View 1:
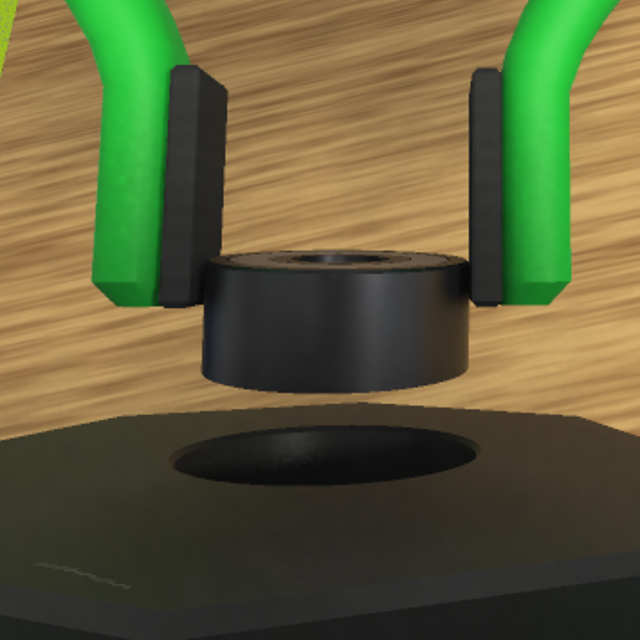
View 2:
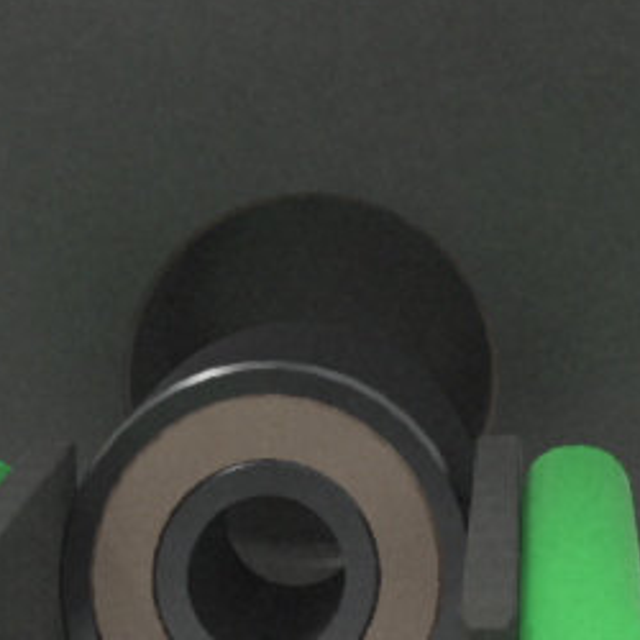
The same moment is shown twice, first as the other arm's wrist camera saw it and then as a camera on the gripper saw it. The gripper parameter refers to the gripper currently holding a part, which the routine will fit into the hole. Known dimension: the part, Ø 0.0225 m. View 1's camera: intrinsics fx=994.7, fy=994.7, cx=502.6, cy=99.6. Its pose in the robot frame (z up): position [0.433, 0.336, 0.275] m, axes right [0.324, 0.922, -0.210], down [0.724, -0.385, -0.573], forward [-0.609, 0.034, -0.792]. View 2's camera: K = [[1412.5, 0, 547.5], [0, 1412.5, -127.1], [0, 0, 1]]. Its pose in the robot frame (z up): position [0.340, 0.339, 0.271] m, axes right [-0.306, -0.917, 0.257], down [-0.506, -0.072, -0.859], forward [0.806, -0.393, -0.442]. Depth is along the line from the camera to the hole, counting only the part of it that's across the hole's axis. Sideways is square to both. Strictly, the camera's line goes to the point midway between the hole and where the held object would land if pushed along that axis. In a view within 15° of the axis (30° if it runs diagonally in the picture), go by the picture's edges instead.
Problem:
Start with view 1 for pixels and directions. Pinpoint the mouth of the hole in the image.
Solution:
(328, 450)
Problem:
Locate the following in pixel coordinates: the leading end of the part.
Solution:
(337, 366)
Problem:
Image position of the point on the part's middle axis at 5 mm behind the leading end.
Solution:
(339, 307)
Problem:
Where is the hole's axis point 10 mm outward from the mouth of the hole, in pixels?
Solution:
(332, 321)
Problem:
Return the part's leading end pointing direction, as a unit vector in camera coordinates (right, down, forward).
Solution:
[-0.01, 1.00, -0.08]
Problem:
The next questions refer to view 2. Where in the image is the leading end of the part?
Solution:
(296, 512)
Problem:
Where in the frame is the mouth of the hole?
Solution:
(310, 380)
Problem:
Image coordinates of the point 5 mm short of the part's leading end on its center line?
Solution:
(280, 545)
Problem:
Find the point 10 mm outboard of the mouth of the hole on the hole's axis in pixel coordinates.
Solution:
(282, 443)
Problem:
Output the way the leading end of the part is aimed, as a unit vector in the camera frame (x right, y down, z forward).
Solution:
[0.00, 0.07, 1.00]
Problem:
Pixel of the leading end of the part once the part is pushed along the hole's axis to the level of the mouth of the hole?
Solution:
(312, 470)
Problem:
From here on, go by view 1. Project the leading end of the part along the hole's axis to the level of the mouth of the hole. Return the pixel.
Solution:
(335, 437)
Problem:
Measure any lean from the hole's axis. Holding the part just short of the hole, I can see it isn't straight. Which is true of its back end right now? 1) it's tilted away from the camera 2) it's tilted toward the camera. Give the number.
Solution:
2
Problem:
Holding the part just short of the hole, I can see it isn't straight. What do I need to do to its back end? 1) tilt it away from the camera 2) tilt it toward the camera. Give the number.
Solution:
1
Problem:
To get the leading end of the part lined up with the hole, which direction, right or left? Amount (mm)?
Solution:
0.5 mm left
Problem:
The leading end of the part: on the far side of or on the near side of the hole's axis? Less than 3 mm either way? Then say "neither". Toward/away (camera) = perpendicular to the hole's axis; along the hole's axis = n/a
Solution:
far side
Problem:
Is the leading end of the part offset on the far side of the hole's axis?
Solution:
yes
